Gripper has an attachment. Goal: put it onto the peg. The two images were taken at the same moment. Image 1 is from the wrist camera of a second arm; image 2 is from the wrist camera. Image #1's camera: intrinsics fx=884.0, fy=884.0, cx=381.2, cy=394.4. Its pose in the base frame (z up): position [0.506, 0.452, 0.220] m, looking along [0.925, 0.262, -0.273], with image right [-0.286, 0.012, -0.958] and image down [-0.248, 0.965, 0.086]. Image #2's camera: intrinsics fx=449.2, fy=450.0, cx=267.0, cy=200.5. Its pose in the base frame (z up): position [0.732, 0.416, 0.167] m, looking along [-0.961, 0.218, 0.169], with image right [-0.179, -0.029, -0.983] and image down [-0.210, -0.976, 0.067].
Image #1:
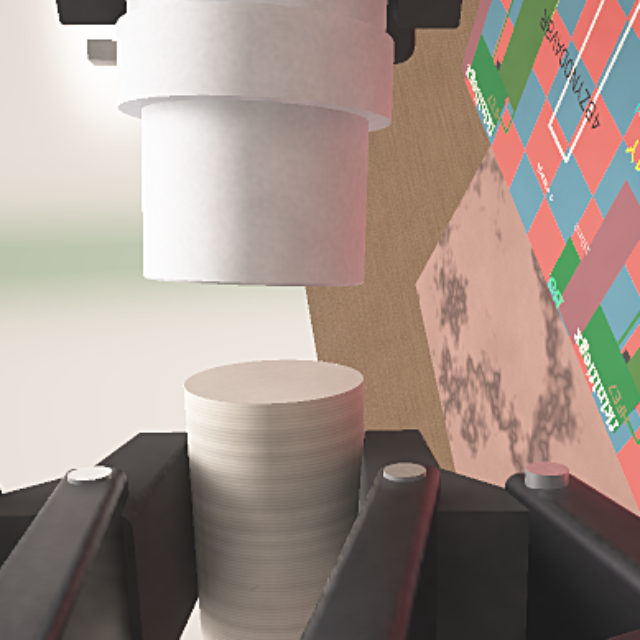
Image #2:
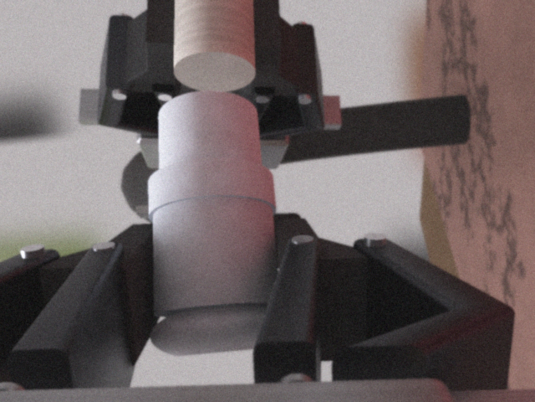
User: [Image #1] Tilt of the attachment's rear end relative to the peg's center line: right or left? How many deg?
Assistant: 3° right
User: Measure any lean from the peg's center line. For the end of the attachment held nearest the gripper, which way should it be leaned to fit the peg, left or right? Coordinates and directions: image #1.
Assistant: left
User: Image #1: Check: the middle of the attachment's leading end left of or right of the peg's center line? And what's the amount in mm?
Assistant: 1.9 mm left
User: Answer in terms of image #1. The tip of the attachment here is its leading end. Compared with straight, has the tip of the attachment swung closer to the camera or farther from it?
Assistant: closer
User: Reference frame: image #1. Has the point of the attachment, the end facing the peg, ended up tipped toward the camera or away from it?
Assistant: Toward the camera
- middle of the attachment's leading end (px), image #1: (255, 280)
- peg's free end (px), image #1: (274, 379)
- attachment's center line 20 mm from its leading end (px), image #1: (257, 116)
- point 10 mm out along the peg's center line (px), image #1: (271, 304)
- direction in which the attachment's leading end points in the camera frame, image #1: [-0.04, 0.99, 0.17]
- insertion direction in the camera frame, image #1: [0.01, 0.97, 0.26]
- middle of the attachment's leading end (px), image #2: (208, 116)
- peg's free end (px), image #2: (214, 73)
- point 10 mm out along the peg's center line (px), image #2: (215, 106)
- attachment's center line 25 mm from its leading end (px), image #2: (212, 200)
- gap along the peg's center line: 13.1 mm
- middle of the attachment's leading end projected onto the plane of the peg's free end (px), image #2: (208, 74)
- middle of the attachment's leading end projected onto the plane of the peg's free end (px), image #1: (260, 380)
